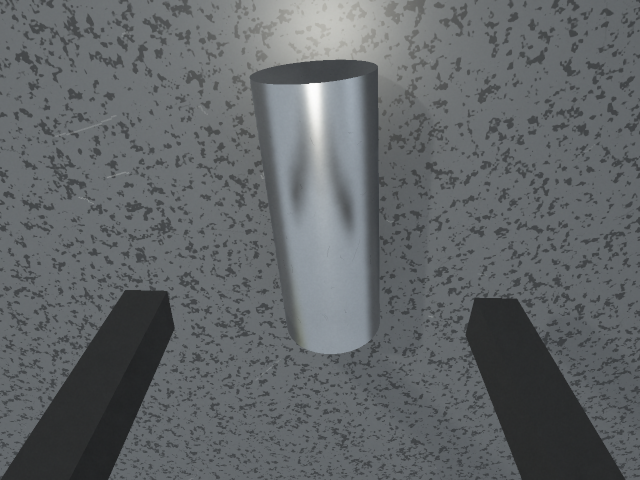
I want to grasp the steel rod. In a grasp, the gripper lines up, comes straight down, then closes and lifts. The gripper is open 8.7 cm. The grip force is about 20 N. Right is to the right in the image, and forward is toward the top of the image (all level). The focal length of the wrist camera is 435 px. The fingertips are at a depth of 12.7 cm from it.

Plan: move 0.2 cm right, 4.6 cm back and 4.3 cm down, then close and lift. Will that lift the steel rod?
No
